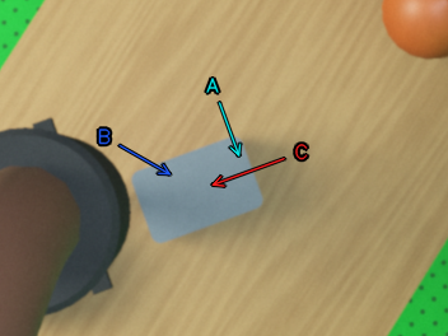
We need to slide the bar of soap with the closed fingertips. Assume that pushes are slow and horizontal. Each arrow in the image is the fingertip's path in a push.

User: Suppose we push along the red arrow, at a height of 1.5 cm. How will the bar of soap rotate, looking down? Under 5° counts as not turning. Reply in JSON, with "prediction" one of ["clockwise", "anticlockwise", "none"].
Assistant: {"prediction": "none"}
